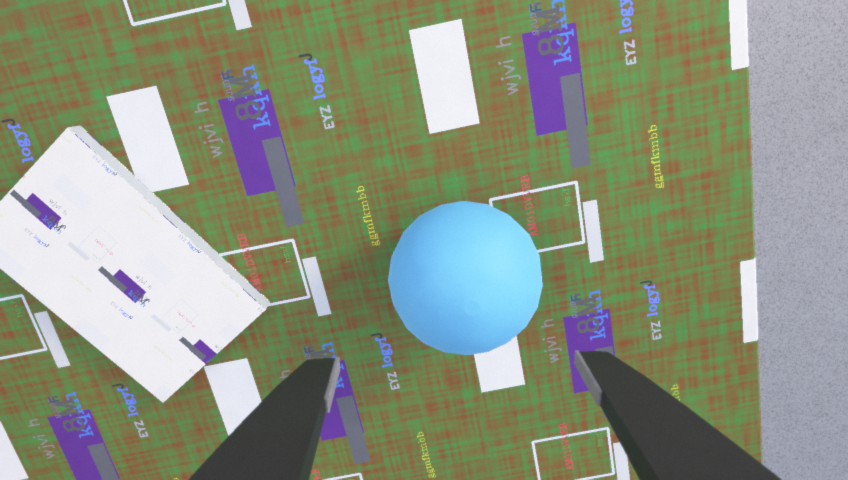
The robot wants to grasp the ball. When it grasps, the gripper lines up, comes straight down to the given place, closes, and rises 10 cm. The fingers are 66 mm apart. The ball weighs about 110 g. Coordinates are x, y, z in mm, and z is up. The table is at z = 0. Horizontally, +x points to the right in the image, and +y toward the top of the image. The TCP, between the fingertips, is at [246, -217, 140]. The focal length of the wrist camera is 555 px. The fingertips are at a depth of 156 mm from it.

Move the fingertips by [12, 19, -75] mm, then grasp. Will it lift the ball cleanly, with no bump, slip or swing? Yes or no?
No

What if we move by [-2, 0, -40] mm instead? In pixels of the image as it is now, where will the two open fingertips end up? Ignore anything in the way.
[350, 306] and [538, 301]

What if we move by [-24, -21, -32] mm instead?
[285, 372] and [476, 367]
